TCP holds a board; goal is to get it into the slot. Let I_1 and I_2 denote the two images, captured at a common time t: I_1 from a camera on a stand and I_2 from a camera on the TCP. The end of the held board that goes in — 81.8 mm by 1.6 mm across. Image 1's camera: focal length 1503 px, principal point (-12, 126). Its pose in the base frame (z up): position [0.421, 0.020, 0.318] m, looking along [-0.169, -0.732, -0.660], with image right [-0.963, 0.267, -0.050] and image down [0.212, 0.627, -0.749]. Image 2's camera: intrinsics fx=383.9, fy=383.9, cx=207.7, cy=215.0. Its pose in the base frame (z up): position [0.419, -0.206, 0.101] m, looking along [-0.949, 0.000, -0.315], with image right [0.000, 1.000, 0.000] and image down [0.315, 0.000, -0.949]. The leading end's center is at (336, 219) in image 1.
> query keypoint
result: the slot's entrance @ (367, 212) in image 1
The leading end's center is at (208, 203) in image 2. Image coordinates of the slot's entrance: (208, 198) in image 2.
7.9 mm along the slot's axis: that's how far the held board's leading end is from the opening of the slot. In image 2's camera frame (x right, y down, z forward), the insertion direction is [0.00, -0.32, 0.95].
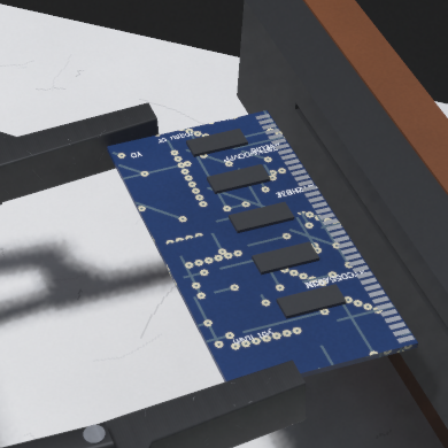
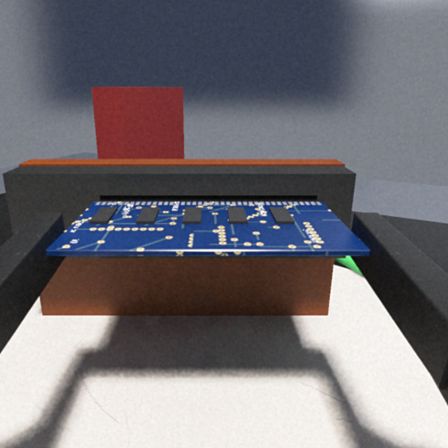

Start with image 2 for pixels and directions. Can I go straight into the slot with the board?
Yes. It's lined up and straight, so slide it straight in.
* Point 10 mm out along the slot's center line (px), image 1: (328, 222)
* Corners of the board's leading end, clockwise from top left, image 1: (270, 114), (414, 336), (413, 341), (270, 119)
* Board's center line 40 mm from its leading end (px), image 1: (178, 257)
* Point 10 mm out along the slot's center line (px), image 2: (208, 205)
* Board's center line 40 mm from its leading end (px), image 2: (208, 247)
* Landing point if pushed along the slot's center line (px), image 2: (208, 197)
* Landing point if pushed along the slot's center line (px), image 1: (367, 211)
